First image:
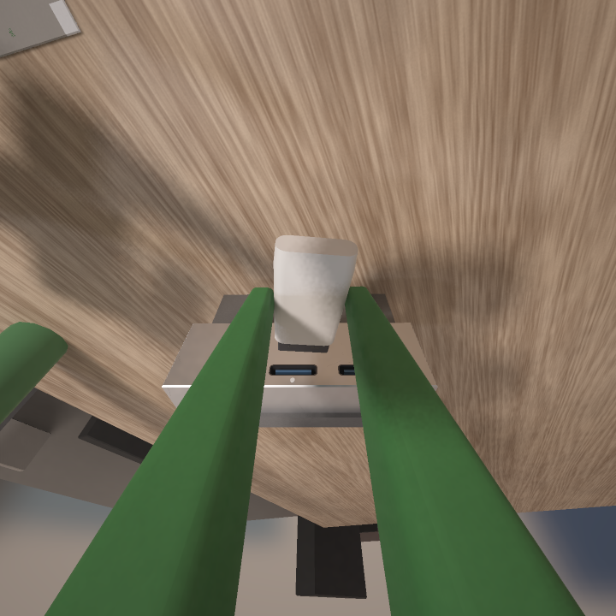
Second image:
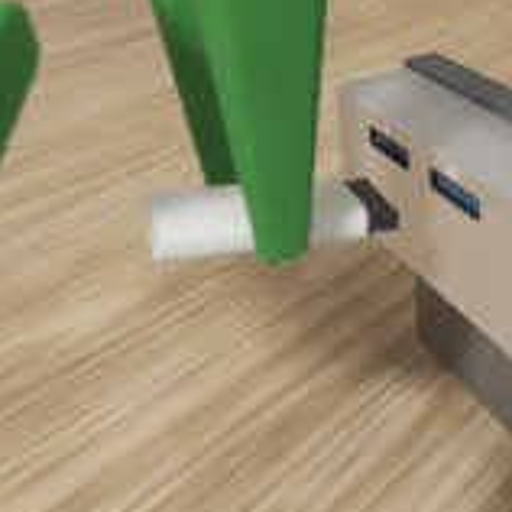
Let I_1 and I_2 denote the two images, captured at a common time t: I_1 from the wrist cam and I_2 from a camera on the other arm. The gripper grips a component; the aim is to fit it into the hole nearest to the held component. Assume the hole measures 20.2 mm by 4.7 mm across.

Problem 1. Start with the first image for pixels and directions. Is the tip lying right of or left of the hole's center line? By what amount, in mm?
right, 4.6 mm
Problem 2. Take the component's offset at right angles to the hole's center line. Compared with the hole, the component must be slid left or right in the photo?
Left
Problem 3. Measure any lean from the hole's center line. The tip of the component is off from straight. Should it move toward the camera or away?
toward
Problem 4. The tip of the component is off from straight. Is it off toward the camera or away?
away
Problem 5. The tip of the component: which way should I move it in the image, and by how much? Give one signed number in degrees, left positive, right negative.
-5°
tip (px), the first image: [303, 347]
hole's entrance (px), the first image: [293, 370]
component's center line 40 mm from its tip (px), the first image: [313, 270]
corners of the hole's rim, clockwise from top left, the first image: [270, 365], [316, 365], [316, 374], [269, 374]
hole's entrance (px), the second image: [453, 193]
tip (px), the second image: [381, 202]
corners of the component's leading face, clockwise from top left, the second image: [366, 176], [400, 211], [399, 231], [364, 194]
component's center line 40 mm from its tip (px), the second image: [194, 223]
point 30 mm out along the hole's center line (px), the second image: [328, 231]
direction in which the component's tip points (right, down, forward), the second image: [0.91, -0.04, 0.40]
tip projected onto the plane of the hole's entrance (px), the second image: [442, 185]
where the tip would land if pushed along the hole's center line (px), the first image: [303, 370]
